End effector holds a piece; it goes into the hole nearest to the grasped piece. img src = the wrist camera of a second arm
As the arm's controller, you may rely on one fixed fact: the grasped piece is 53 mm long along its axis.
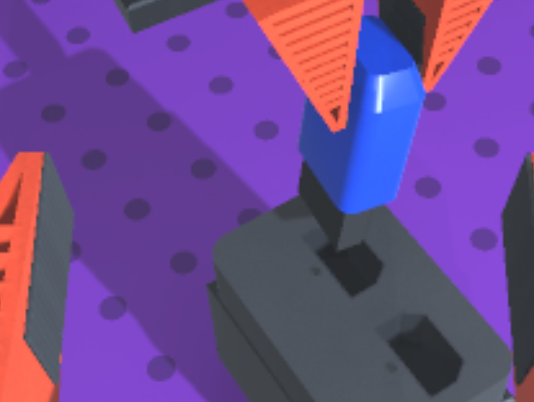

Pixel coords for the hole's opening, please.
[346, 255]
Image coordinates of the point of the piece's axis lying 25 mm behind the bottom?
[353, 141]
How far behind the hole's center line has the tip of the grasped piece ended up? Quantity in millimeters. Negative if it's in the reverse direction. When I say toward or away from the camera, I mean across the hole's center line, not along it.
+6.5
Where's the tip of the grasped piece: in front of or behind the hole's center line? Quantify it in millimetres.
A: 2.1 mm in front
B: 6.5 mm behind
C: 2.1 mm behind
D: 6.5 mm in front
B
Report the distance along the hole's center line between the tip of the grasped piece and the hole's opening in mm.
7.6 mm
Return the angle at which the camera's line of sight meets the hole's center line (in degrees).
33°
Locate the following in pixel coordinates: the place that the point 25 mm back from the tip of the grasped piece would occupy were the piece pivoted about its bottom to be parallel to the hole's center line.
[337, 148]
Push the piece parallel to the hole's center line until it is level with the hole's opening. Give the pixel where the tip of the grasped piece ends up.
[336, 232]
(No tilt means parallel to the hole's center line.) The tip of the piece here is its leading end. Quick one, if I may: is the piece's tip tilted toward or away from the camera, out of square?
Toward
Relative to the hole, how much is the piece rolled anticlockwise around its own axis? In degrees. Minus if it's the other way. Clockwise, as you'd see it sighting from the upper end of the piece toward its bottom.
-6
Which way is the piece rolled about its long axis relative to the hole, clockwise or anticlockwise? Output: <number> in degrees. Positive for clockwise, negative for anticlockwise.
+6
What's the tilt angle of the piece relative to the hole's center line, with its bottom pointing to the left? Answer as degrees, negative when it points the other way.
+8
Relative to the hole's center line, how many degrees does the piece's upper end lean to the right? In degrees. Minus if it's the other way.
+8
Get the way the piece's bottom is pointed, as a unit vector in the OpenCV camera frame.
[-0.12, 0.63, 0.77]
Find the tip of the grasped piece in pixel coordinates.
[336, 214]
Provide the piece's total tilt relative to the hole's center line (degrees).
9°
